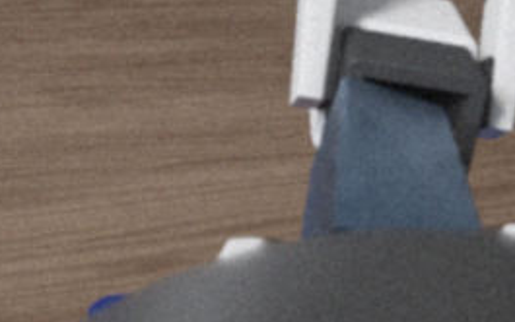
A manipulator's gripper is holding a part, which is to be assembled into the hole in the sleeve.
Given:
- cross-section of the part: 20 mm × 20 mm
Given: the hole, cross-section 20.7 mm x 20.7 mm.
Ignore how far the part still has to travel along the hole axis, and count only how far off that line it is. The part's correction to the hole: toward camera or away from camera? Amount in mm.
Away from camera, 4.3 mm.
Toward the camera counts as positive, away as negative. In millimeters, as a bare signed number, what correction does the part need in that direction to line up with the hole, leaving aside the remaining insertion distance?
-4.3
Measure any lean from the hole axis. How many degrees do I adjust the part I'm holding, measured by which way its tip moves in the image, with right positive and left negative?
-2°
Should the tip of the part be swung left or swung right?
It should be swung left.
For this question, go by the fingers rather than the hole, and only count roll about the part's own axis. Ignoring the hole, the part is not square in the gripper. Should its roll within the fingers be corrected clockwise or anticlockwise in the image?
Anticlockwise
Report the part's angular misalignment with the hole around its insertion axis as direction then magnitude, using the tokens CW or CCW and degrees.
CW 8
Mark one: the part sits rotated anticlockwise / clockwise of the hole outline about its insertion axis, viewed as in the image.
clockwise
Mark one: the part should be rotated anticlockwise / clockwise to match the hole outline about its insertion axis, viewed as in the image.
anticlockwise
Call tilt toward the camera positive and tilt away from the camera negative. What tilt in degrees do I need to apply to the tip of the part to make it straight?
+8°
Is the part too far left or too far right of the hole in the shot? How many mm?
Left, 5.4 mm
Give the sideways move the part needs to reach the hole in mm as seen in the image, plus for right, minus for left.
+5.4 mm
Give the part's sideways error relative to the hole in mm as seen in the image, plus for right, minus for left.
-5.4 mm
